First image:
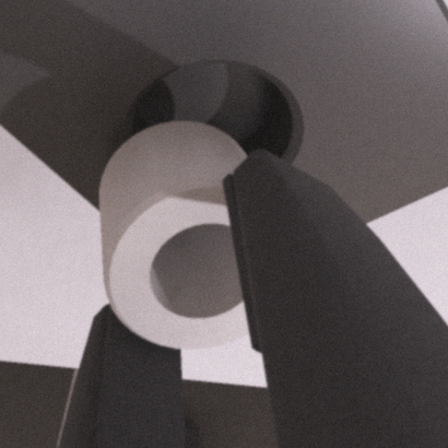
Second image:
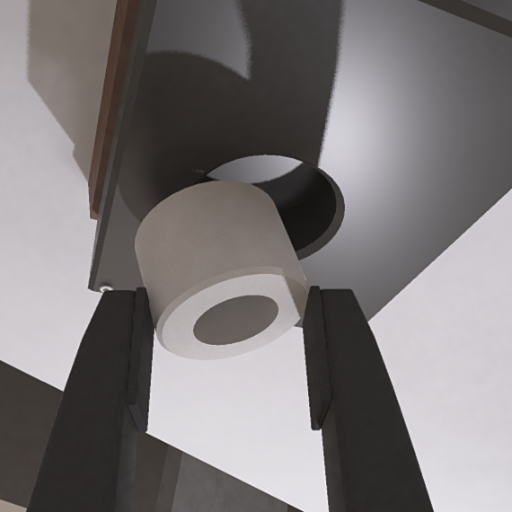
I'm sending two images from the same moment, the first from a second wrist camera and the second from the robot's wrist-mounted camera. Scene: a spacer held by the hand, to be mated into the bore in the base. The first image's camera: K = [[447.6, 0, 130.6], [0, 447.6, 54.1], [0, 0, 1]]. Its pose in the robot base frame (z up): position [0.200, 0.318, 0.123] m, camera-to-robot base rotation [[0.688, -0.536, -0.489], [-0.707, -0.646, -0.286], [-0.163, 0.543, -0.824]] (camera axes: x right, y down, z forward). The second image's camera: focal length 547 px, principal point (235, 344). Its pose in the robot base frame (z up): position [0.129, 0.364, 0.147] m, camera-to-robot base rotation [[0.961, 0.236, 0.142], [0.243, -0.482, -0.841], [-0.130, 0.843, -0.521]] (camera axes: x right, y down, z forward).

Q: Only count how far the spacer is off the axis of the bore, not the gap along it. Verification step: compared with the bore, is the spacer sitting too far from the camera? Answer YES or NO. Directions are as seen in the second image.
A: NO

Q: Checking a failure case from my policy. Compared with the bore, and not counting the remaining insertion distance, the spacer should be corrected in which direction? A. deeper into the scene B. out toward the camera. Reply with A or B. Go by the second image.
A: A

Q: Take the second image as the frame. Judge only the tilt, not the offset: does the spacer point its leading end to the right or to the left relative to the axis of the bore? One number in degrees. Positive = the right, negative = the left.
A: -15.3

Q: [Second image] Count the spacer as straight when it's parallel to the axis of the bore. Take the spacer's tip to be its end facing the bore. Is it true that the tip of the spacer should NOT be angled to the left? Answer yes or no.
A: yes

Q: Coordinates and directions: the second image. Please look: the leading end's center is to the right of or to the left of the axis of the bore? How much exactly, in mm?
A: 14 mm left
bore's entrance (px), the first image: (212, 138)
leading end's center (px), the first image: (177, 193)
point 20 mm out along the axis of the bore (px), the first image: (223, 199)
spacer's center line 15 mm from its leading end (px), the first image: (191, 232)
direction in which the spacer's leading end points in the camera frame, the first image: [-0.10, -0.25, 0.96]
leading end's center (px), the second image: (207, 236)
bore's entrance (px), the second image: (262, 218)
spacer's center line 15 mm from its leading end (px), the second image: (223, 282)
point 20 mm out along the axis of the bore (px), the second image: (265, 280)
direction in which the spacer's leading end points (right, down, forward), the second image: [-0.28, -0.85, 0.46]
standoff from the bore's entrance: 7 mm
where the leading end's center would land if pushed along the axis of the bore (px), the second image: (208, 216)
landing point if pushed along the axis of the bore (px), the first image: (176, 174)
